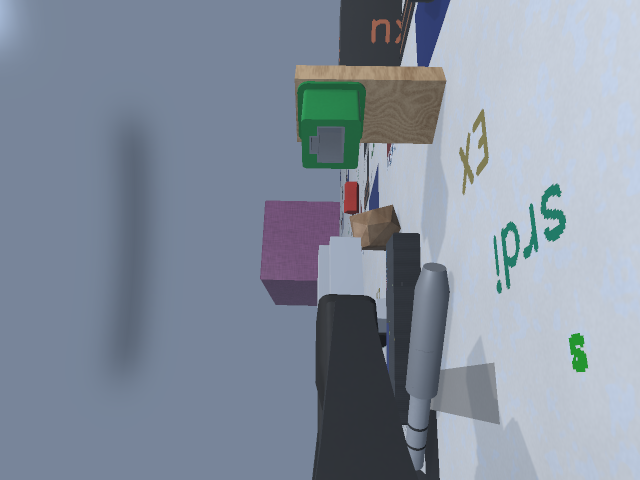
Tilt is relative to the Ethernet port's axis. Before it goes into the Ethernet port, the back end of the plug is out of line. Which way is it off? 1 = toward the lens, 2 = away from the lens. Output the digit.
2

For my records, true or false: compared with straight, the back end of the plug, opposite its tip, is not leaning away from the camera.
False

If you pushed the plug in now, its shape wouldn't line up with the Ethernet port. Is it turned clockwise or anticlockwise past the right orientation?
It's turned clockwise past it.

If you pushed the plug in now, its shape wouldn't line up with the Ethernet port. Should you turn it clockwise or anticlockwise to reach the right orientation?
Turn it anticlockwise.

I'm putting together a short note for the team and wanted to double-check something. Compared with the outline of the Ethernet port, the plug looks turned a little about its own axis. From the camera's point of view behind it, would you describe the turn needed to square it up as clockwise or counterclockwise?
Counterclockwise

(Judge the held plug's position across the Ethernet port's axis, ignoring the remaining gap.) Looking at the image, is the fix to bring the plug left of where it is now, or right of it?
The fix is to bring it left.

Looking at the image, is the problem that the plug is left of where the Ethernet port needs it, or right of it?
It's right of it.

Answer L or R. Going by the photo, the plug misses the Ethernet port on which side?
R

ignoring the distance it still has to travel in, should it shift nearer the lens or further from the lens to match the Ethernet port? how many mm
further from the lens, 2.1 mm

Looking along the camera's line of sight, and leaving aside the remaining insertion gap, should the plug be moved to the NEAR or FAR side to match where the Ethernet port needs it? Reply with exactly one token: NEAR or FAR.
FAR

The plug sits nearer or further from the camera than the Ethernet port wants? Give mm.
Nearer, 2.1 mm.
